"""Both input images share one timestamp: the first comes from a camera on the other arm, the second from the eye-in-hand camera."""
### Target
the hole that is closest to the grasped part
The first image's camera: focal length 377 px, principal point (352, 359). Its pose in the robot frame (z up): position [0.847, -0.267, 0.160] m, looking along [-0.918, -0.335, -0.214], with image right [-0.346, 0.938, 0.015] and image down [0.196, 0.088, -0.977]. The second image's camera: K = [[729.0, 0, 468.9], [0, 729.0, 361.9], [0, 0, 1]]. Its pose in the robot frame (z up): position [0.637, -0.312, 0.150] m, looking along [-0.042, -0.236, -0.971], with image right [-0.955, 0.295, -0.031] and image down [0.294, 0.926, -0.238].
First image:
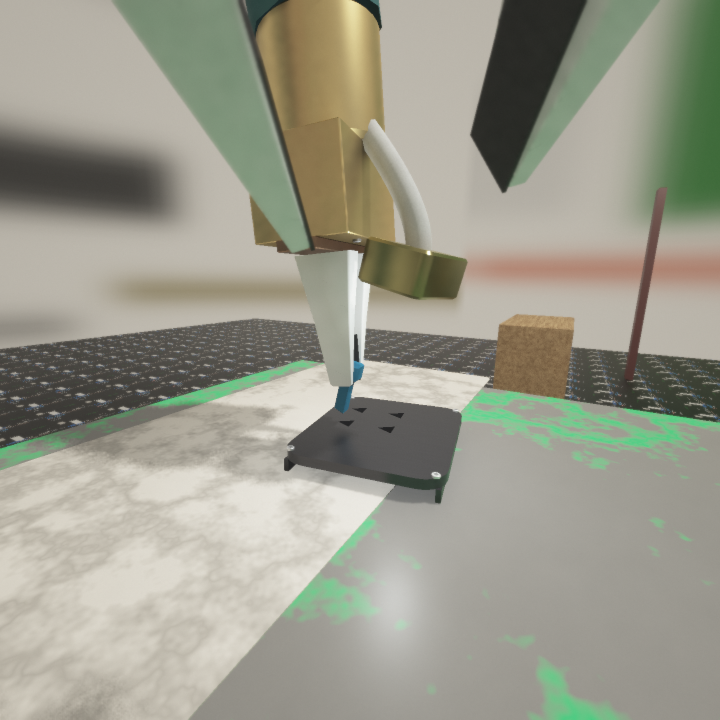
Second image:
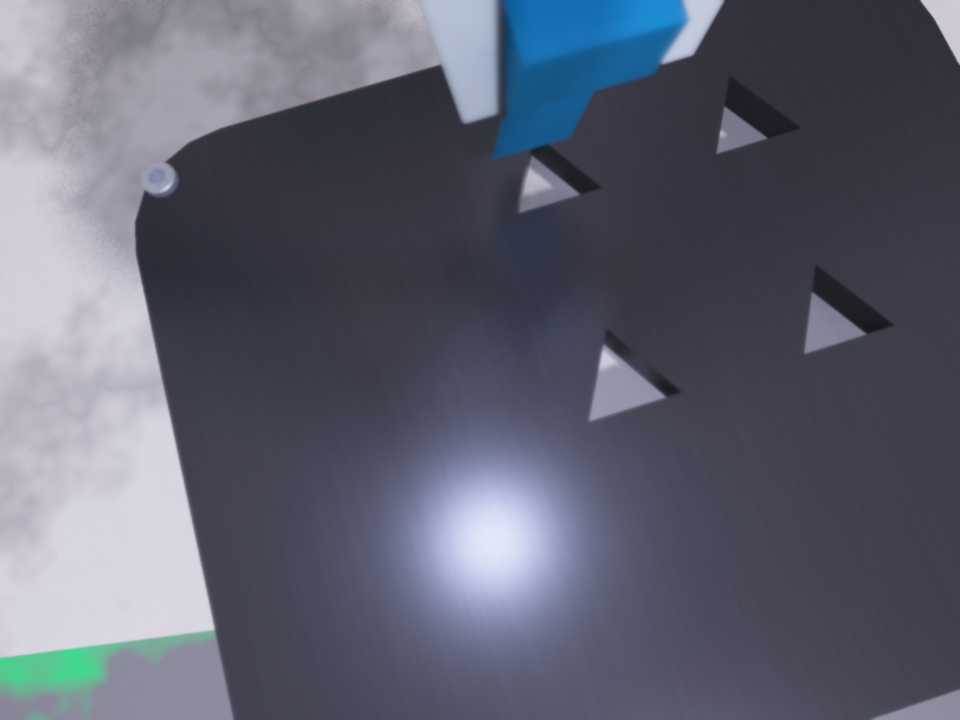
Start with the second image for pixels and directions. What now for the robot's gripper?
Swing the grasped part's tail end 6.2° left and 9.9° to the far side, pivoting on its bottom. Move the grasped part 4.2 mm right and 1.1 mm to the near side. Then push it straight in.
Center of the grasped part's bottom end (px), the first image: (341, 410)
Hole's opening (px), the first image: (347, 422)
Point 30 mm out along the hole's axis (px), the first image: (347, 381)
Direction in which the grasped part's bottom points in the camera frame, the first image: [-0.21, 0.94, 0.25]
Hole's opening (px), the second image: (550, 177)
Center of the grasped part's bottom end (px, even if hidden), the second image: (523, 127)
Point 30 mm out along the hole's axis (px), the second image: (574, 26)
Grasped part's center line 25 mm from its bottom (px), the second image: (559, 22)
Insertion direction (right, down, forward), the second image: [0.03, 0.24, 0.97]
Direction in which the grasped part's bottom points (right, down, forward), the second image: [-0.06, 0.06, 1.00]
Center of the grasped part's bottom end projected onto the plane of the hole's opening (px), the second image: (520, 167)
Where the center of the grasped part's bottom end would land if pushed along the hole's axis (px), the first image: (341, 423)
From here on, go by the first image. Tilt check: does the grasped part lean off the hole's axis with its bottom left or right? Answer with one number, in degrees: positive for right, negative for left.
-11.3
